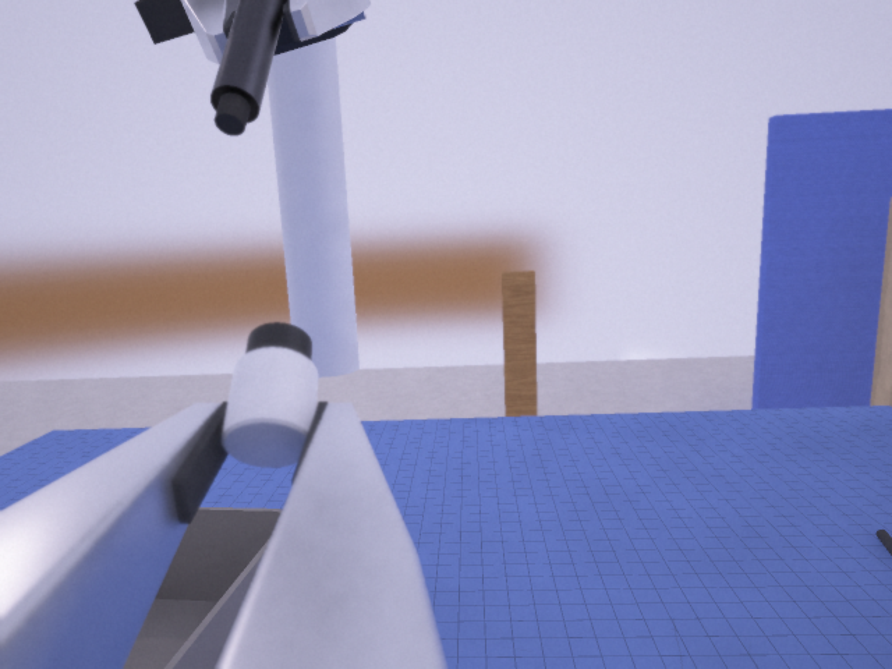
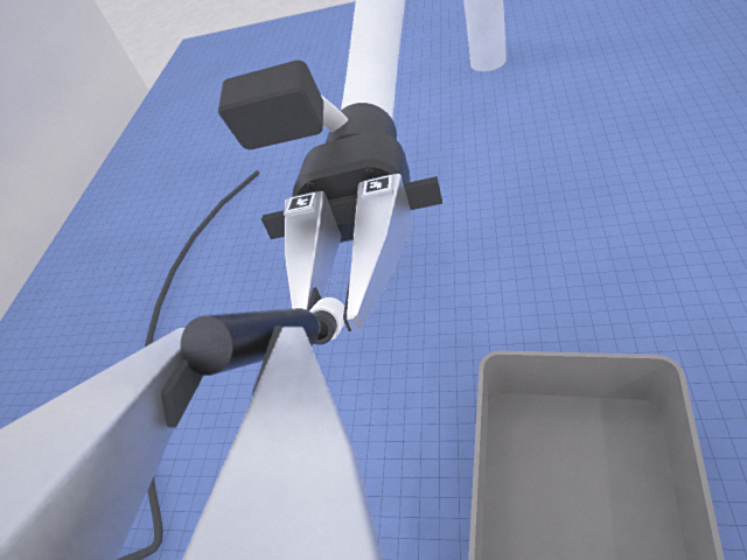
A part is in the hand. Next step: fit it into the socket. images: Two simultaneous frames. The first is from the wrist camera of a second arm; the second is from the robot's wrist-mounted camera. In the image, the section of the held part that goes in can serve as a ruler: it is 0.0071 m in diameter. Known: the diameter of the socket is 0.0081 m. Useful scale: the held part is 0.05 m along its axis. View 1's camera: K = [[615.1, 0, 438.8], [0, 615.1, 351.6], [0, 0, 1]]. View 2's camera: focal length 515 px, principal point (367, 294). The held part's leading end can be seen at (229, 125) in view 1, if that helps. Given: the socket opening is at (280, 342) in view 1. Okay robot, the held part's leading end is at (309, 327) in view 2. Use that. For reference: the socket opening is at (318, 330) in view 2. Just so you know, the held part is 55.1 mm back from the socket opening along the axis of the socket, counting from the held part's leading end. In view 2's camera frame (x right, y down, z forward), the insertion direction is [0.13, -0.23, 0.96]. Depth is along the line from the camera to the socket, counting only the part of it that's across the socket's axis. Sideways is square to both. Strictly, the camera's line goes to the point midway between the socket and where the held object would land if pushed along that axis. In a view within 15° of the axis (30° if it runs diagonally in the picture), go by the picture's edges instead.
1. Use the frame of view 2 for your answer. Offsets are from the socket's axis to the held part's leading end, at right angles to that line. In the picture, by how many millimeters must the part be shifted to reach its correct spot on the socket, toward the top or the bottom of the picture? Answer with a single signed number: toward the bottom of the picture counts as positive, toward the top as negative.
+19 mm

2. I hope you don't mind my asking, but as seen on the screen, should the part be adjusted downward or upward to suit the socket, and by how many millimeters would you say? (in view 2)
Downward, 19 mm
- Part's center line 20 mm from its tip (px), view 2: (277, 333)
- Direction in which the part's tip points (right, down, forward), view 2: [0.29, -0.01, 0.96]
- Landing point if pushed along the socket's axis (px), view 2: (342, 285)

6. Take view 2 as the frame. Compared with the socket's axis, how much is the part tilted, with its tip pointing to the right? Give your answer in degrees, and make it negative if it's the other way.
10

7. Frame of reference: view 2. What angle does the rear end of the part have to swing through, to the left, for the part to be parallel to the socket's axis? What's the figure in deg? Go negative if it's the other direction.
-10
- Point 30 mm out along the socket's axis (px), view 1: (292, 245)
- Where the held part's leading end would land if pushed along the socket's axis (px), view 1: (184, 285)
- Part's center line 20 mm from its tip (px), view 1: (245, 66)

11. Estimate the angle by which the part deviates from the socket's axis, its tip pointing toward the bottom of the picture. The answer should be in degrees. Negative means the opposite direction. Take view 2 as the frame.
13

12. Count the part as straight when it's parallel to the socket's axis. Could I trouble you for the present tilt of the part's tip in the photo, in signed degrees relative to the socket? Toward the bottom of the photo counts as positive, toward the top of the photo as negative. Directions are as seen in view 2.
+13°
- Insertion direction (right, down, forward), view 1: [0.08, 0.75, -0.65]
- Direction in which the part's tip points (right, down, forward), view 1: [-0.05, 0.89, -0.45]

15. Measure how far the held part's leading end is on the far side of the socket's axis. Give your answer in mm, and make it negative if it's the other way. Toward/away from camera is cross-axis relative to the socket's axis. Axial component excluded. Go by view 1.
-10

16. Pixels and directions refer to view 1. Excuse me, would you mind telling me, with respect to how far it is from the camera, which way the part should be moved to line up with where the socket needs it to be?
Farther from the camera

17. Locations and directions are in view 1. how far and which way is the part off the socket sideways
19 mm left

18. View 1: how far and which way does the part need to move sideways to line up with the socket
19 mm right

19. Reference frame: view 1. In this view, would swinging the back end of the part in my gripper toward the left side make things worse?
No

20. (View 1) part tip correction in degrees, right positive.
2
